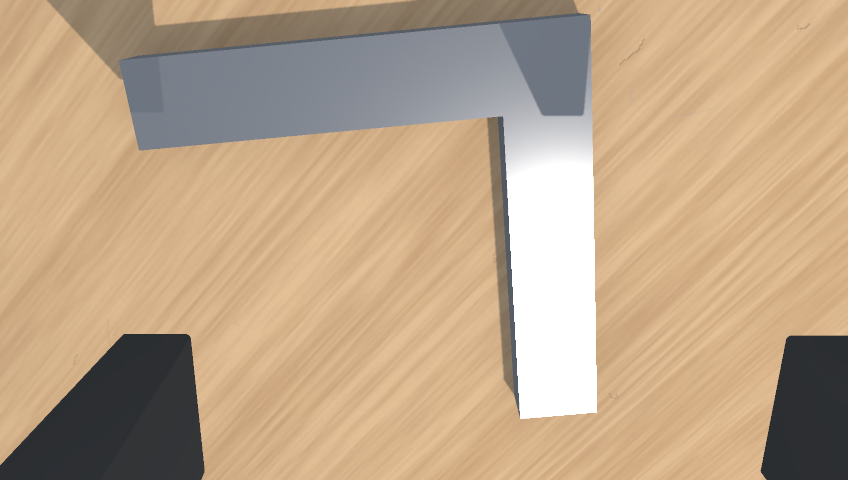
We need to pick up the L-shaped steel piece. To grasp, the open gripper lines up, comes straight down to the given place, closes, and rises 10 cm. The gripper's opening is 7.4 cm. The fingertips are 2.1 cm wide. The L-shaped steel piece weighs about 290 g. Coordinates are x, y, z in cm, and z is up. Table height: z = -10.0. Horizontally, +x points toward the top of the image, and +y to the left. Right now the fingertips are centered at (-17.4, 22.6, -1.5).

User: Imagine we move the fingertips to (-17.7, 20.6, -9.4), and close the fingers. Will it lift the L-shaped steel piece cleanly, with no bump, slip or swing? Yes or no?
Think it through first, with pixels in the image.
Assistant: Open fingertips: (378, 231) and (695, 233)
Their height above the table: 0.6 cm
Way in: clear.
The fingers overlap it by 0.6 cm from their tips.
Width at the pads: 2.0 cm
Once gripped, the pads press on it head-on.
Weight: about 290 g
Center of mass: (447, 165), 3.0 cm horizontally from the middle of where it's gripped
The pads can hold that.
Answer: Yes

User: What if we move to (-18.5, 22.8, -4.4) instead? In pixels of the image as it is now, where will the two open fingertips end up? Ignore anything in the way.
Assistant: (238, 375) and (672, 375)

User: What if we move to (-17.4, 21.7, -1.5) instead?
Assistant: (271, 406) and (844, 406)
